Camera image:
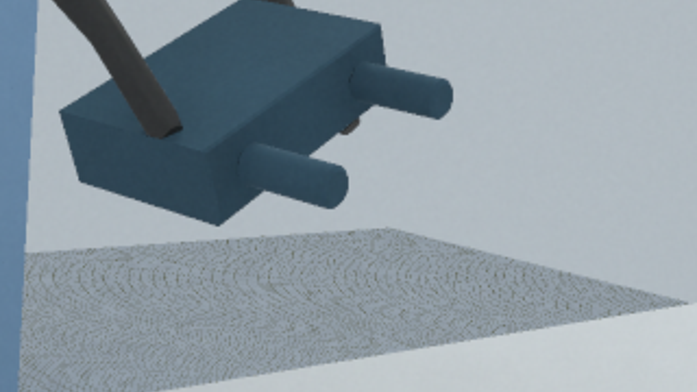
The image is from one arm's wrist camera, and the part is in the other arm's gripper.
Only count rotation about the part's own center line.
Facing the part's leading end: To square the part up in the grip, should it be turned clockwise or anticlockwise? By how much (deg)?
27.0° clockwise
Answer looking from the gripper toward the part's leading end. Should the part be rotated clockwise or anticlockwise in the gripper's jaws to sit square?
Anticlockwise
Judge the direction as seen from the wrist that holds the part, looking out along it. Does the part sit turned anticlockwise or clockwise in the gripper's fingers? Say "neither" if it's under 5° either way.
Clockwise
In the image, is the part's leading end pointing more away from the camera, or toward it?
Toward
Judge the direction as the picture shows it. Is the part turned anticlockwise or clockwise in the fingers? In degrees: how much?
27.0° anticlockwise
